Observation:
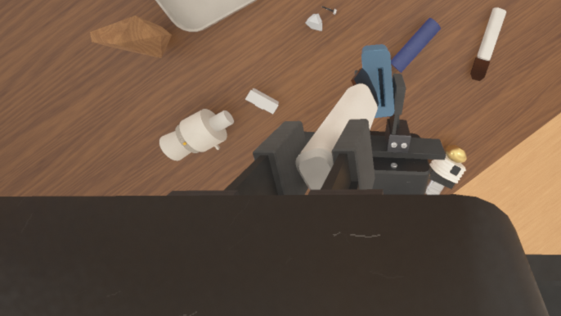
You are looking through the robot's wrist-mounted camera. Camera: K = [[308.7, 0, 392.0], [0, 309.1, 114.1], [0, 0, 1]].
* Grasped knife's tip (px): (371, 83)
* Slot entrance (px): (381, 88)
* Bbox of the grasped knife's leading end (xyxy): [366, 73, 376, 92]
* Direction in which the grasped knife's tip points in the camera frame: [0.09, -0.38, 0.92]
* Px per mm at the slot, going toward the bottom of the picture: 1.4
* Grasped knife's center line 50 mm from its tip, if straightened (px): (372, 104)
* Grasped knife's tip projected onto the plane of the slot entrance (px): (371, 82)
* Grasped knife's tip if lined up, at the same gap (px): (381, 88)
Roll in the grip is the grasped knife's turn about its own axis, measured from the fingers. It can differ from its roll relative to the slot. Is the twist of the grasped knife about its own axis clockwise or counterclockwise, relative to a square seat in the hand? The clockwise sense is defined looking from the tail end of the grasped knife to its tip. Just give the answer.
Counterclockwise
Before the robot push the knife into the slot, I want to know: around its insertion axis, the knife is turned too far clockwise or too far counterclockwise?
Too far counterclockwise
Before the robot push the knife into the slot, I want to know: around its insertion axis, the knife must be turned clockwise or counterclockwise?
Clockwise
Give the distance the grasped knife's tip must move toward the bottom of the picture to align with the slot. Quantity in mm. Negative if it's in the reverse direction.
3.8
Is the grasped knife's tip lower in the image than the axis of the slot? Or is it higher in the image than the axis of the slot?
Higher
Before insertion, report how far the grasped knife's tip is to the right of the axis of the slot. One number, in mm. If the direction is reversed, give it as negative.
-6.9
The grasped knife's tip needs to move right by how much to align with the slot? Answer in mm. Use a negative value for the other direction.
6.9
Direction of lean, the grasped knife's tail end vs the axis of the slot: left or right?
Left
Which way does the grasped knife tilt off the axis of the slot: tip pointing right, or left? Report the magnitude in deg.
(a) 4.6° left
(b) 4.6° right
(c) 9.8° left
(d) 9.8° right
d
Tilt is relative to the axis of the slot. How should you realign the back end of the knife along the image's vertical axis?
Tilt it up
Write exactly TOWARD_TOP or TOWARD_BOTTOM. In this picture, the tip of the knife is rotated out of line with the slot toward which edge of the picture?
TOWARD_TOP
